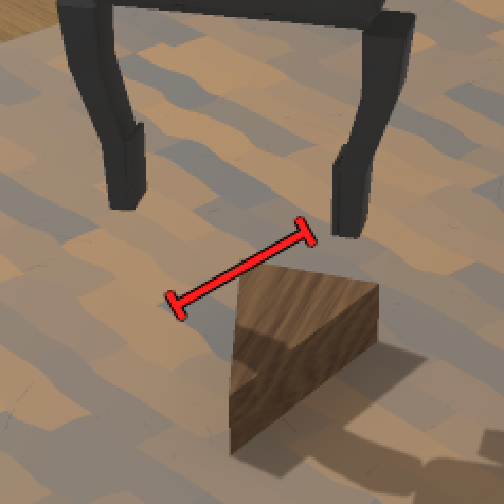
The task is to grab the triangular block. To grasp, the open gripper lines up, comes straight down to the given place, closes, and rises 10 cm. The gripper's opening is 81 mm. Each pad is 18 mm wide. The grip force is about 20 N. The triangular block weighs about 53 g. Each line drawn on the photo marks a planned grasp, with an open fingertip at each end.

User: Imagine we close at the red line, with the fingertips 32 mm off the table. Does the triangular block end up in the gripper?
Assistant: No
